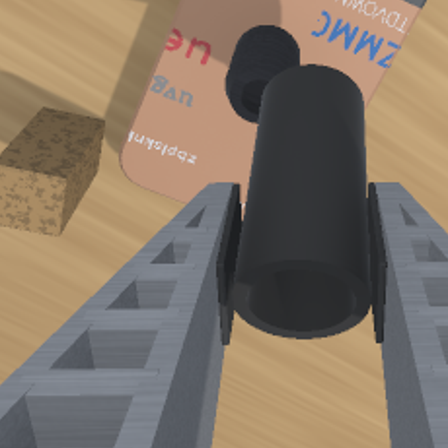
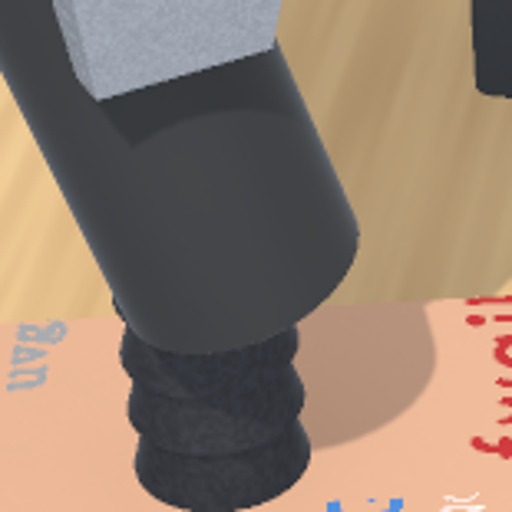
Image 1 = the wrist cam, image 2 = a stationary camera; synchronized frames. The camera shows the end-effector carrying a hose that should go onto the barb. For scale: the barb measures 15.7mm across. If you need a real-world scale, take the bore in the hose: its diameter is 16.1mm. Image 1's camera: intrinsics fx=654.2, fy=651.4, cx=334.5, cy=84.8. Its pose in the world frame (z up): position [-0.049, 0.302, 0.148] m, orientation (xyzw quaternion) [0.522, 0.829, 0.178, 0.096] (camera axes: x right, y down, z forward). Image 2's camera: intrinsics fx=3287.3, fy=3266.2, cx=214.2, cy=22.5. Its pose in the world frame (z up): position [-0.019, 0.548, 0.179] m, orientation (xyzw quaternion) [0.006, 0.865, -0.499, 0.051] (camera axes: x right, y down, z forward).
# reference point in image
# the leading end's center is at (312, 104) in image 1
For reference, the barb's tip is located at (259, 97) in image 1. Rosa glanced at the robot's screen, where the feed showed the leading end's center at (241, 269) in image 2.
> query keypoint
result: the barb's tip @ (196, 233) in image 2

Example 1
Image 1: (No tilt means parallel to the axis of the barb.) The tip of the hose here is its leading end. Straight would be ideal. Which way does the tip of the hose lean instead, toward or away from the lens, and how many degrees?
Toward the lens, 16°

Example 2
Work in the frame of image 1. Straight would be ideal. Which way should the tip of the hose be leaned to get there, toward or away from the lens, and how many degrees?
Away from the lens, 16°

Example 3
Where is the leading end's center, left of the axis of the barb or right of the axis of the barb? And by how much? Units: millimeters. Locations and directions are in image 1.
right, 10.9 mm

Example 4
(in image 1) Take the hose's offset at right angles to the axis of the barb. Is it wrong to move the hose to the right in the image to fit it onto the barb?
Yes
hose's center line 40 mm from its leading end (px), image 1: (303, 272)
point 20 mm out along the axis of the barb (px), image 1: (250, 143)
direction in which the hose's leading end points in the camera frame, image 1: [0.01, -0.63, 0.78]
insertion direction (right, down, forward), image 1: [-0.03, -0.39, 0.92]
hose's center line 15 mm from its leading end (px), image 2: (176, 132)
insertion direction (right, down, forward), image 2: [0.09, 0.86, 0.50]
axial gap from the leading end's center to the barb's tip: 2.9 mm
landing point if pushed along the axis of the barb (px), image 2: (244, 297)
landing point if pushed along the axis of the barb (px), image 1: (312, 98)
